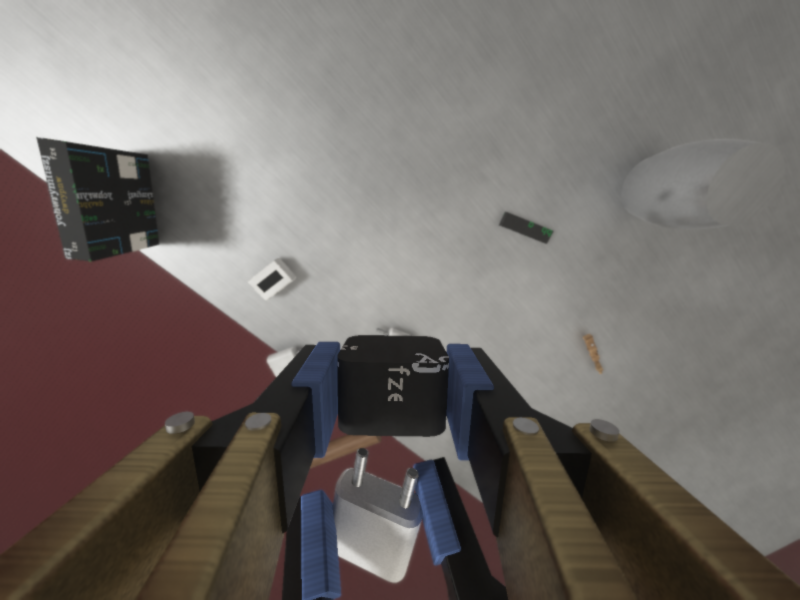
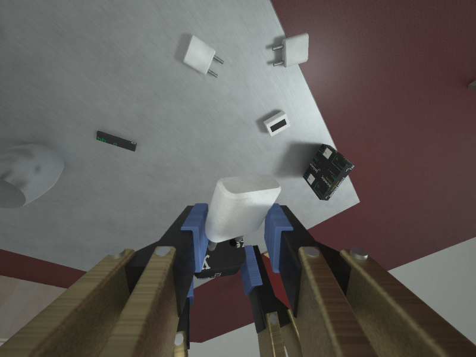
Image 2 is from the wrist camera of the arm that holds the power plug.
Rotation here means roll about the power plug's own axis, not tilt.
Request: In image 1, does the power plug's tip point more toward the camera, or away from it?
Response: toward

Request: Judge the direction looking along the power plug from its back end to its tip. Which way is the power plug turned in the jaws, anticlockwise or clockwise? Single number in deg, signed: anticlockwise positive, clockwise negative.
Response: 29

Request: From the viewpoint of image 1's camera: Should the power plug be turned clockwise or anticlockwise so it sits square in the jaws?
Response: anticlockwise
